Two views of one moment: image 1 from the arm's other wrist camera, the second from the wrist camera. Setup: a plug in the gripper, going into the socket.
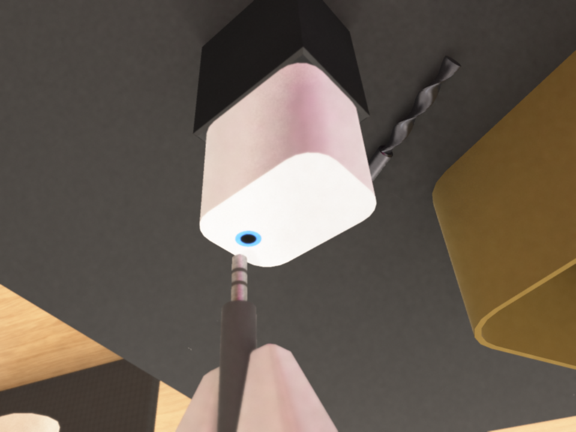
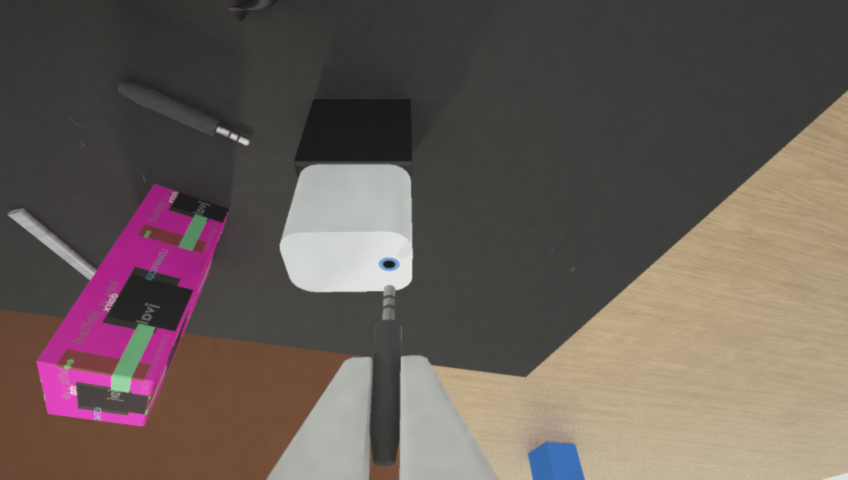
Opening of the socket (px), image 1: (248, 238)
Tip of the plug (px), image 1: (239, 256)
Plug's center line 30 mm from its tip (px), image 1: (238, 380)
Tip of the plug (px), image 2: (389, 287)
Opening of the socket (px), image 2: (389, 264)
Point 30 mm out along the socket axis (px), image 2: (386, 351)
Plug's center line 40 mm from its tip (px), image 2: (385, 420)
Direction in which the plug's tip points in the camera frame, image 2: [-0.03, -0.73, 0.69]
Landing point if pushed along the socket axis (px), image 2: (390, 270)
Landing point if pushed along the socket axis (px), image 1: (239, 234)

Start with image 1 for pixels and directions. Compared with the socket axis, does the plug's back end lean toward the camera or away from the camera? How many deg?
0°

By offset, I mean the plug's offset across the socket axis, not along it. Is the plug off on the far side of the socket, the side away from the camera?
No

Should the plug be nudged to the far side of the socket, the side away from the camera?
Yes
